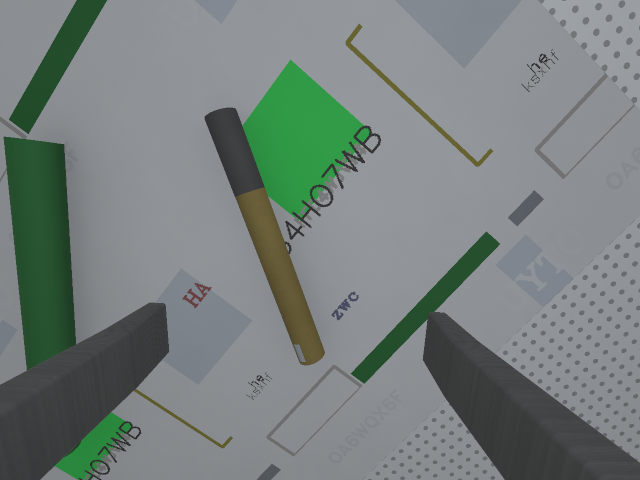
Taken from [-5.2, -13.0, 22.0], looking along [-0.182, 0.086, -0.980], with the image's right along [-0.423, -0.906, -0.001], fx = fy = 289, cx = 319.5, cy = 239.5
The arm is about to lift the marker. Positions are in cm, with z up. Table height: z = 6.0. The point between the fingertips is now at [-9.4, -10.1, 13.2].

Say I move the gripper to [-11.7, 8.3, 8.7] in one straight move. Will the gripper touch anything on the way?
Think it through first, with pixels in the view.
Path of the gripper's tip: [296, 332] to [22, 453]
Height above the table: 7.2 cm to 2.7 cm
Nothing is in the way.
Answer: No
